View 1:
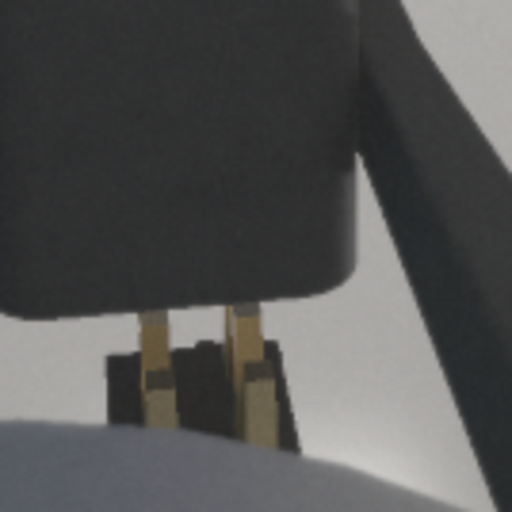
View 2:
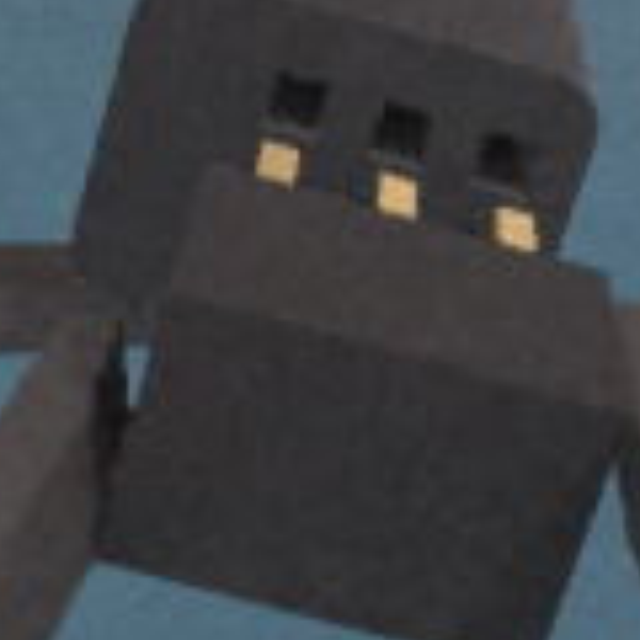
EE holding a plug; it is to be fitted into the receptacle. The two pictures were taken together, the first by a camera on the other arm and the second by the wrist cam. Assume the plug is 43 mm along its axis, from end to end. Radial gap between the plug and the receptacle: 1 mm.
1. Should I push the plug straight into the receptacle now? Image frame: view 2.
Not yet. Shift the plug 3 mm away from the camera. Then push it straight in.
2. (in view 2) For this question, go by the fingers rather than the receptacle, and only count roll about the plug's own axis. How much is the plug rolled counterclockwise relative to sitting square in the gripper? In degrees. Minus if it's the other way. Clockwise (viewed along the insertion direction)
-18
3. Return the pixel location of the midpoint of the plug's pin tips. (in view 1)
[200, 311]
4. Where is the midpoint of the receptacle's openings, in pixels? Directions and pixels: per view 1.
[175, 149]
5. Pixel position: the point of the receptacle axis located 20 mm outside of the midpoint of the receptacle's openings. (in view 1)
[179, 291]
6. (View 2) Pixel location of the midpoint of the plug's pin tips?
[376, 248]
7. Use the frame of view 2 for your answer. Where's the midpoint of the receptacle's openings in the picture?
[386, 183]
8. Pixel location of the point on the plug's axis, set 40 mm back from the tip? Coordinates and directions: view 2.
[359, 465]
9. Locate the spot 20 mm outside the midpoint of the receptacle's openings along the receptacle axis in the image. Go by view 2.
[379, 262]
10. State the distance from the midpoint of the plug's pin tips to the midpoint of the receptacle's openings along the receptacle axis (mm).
23 mm
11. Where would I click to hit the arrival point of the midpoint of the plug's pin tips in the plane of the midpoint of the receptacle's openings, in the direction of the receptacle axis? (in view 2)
[384, 159]
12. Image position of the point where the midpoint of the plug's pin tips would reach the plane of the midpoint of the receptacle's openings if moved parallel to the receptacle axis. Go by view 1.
[196, 152]
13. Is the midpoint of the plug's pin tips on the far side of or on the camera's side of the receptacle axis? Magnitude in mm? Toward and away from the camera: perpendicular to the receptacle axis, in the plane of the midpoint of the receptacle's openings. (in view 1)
Camera's side, 1 mm
